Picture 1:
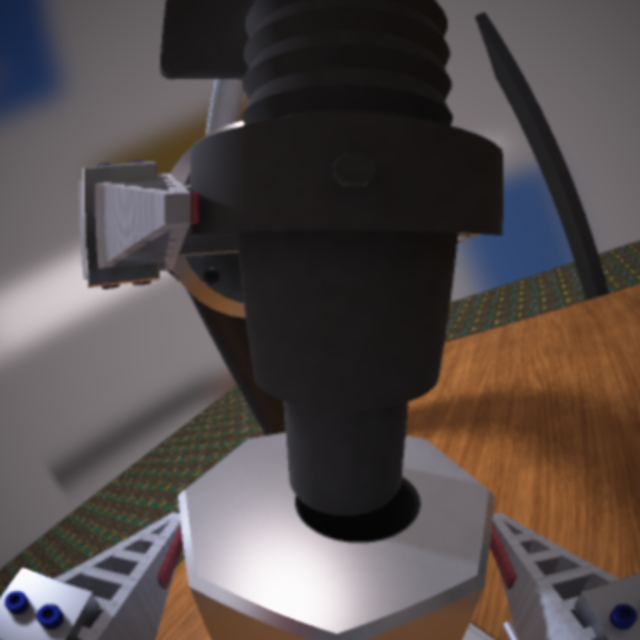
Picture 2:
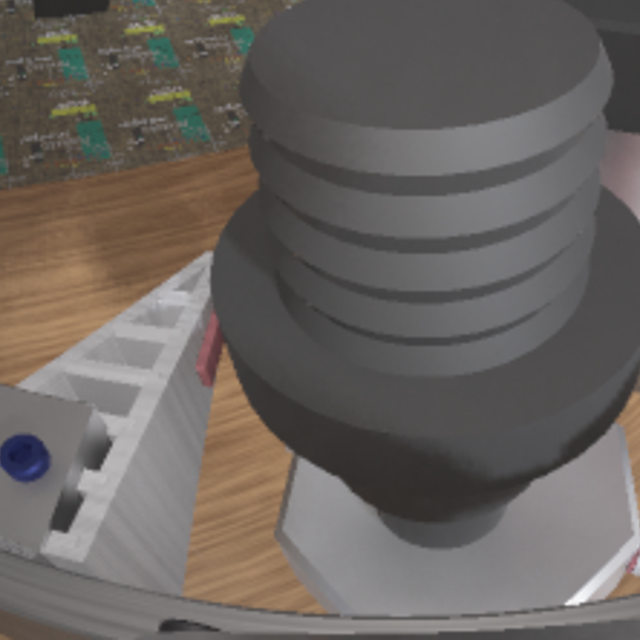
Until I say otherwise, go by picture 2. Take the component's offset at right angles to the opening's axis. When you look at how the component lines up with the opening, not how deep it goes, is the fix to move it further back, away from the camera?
Yes
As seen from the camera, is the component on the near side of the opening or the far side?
near
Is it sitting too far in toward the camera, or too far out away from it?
Too far in toward the camera
